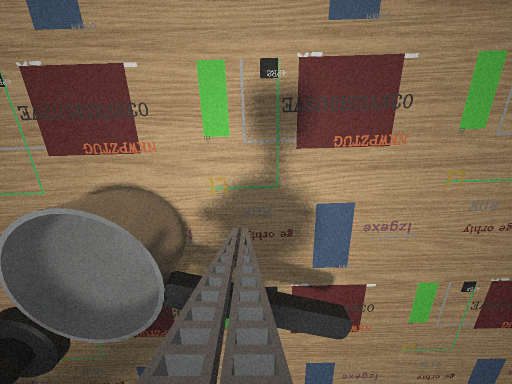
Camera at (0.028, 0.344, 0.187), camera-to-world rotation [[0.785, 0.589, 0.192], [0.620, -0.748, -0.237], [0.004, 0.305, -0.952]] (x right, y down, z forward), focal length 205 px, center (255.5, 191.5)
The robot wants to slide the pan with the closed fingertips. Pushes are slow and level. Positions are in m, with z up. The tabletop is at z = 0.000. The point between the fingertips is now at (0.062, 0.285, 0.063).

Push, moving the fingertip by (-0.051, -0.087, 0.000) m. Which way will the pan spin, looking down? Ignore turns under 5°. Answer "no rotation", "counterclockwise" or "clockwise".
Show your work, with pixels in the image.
The push goes from (240, 230) to (112, 276).
In the image, it goes mostly left.
The center of mass is at (131, 253). Projected to the push's height, it's at (105, 279).
The push's line passes through the center of mass.
Pushing left, through the center of mass, slides it with almost no turn.
Answer: no rotation
